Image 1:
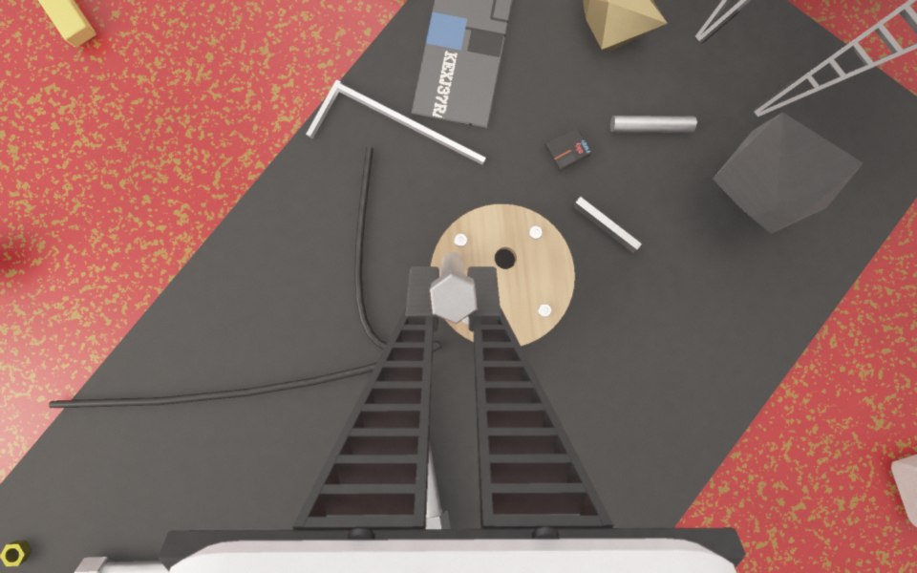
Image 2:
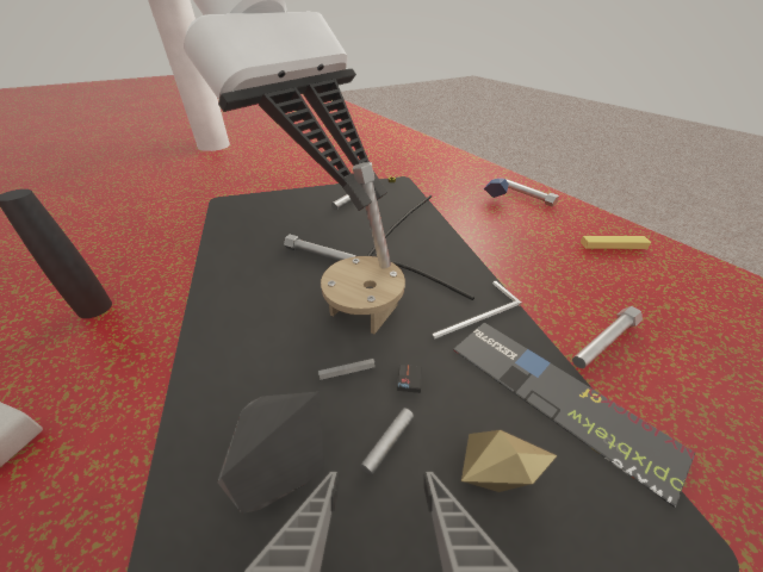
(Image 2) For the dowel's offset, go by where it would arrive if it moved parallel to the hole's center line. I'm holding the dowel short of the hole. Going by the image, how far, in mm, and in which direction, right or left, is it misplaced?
12 mm, right
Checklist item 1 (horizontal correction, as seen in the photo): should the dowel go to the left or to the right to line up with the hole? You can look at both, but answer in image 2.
Left
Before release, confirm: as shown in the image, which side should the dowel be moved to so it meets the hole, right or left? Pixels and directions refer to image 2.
Left
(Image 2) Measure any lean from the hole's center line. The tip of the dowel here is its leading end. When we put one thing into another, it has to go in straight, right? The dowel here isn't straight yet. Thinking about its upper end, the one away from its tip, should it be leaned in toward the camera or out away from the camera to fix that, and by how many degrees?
In toward the camera, 8.6 degrees.
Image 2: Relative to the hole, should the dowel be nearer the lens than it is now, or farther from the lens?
Nearer
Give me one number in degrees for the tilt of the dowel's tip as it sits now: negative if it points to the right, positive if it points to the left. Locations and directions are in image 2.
-12.0°
